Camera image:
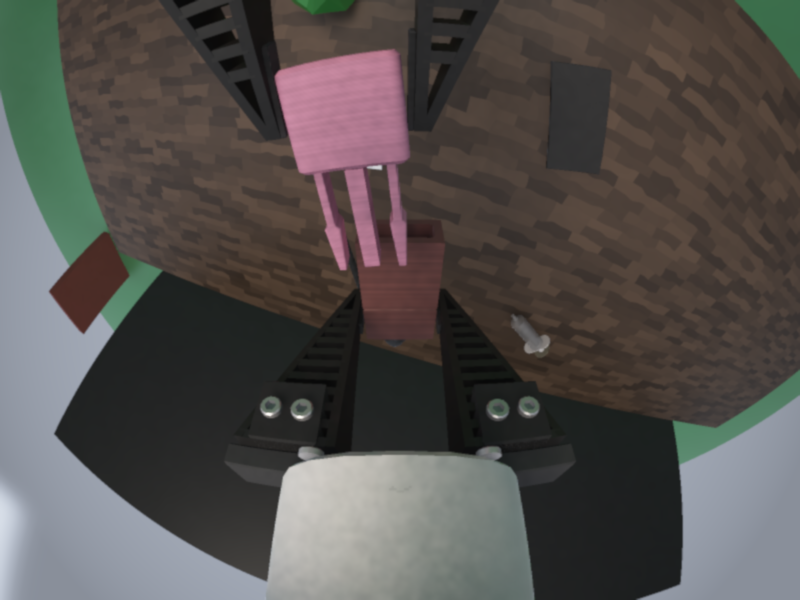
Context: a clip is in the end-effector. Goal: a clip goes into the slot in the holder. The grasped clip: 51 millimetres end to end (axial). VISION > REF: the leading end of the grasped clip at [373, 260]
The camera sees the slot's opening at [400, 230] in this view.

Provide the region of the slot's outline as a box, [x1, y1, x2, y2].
[364, 224, 435, 237]
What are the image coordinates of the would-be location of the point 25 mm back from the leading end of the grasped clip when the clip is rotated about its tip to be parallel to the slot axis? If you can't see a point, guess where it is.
[367, 172]
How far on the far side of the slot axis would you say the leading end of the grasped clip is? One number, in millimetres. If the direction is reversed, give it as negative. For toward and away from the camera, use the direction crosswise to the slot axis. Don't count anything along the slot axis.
-14.7
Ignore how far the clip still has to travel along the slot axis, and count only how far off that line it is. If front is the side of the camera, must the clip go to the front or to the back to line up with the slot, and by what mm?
To the back, 14.7 mm.
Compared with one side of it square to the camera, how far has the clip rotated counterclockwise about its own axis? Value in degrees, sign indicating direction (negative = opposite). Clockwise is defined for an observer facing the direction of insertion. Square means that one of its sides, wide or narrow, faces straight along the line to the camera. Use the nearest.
-11
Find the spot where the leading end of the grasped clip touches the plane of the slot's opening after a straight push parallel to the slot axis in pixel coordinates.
[373, 262]
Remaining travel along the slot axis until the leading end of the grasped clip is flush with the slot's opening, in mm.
1.0 mm
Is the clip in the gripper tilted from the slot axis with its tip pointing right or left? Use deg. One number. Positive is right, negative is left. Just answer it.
5
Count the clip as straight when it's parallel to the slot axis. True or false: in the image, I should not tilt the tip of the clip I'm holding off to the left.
False
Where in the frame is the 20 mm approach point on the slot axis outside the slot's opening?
[400, 169]
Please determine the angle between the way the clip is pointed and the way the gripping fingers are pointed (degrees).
10
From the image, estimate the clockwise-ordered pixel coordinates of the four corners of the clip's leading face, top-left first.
[342, 255], [406, 250], [406, 265], [339, 270]
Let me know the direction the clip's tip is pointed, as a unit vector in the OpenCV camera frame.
[0.09, 0.67, 0.73]
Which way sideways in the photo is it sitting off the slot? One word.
left
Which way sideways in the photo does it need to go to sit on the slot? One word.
right
